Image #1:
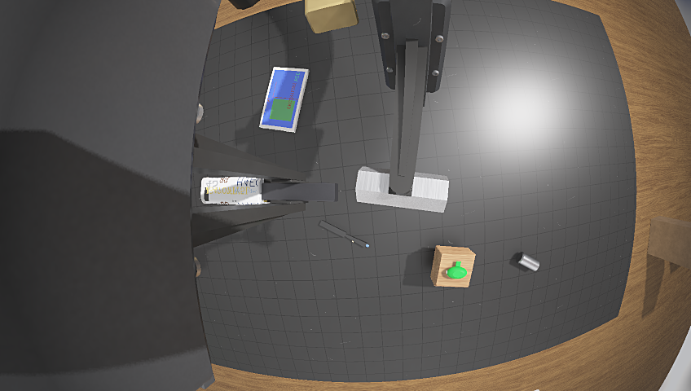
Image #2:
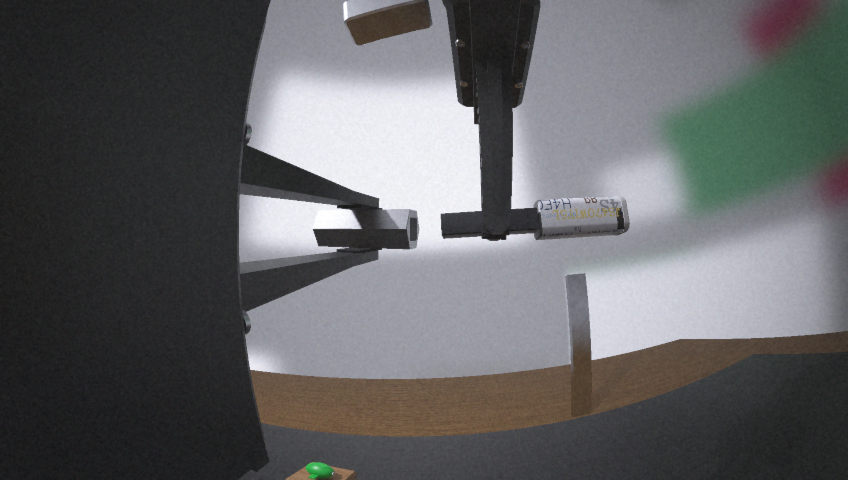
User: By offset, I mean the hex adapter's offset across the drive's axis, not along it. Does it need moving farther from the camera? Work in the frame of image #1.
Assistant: No.
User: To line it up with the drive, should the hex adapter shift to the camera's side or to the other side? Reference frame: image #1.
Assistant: the camera's side
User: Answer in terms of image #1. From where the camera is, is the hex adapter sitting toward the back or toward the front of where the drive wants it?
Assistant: back
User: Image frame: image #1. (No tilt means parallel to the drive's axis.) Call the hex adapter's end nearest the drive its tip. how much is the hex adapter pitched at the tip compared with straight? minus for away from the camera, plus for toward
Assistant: -6°
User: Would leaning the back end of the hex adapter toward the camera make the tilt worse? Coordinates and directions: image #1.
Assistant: Yes
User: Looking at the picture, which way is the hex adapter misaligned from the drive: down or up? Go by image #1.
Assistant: Up
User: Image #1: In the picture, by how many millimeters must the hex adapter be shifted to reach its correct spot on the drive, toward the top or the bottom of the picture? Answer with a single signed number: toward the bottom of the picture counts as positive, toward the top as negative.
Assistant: +5 mm
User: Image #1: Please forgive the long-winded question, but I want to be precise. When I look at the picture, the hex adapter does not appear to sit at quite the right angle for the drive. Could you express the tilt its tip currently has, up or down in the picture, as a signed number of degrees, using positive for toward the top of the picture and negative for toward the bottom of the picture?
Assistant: +6°
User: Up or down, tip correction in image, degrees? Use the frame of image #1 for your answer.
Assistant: Down 6°
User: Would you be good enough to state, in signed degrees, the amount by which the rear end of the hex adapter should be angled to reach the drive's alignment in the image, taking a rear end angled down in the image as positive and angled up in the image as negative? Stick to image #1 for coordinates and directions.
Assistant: -6°
